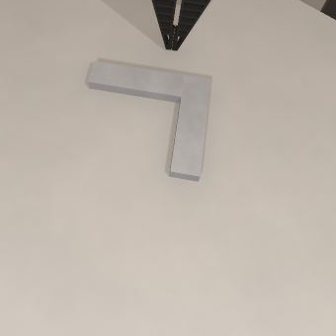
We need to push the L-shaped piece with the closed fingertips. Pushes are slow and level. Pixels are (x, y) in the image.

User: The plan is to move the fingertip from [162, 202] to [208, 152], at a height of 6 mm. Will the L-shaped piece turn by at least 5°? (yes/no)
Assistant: yes
